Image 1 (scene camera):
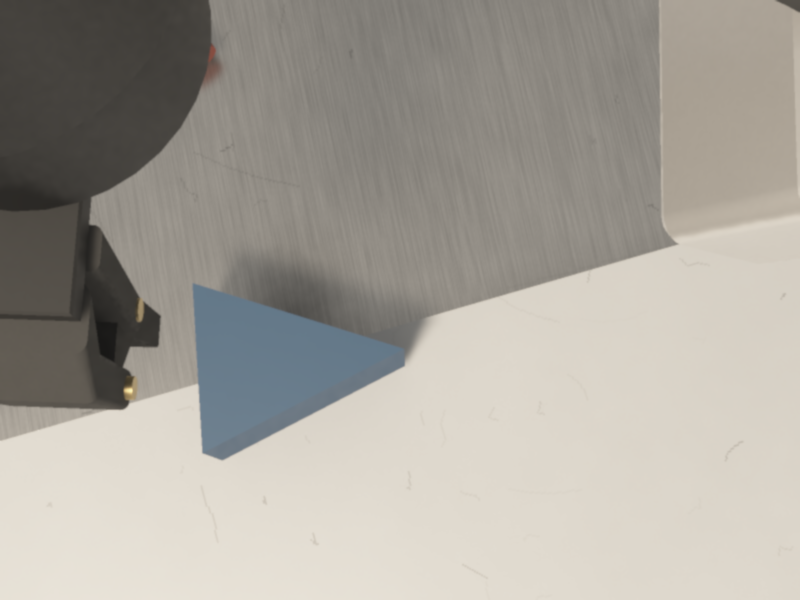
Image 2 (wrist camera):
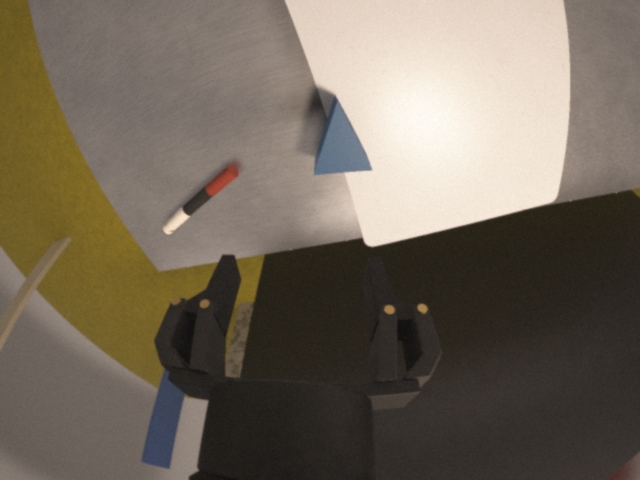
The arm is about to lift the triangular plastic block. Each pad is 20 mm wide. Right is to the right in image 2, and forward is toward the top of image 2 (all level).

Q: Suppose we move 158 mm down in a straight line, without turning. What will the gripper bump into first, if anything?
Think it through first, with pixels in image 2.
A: Path of the gripper's tip: [300, 269] to [311, 154]
Height above the table: 167 mm to 9 mm
After 125 mm, a finger hits the triangular plastic block at [356, 159].
Answer: The triangular plastic block
